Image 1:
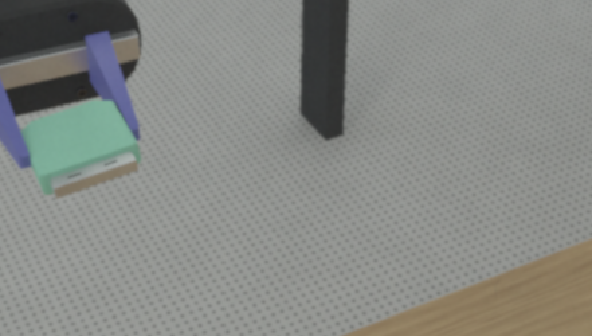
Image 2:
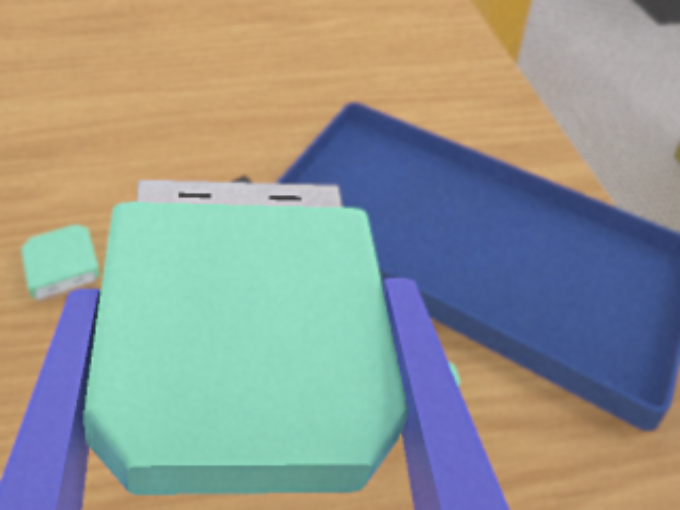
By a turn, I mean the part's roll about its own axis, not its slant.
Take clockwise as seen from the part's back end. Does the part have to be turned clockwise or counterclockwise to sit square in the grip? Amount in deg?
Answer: counterclockwise, 5.8°
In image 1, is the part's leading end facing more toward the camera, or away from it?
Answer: toward
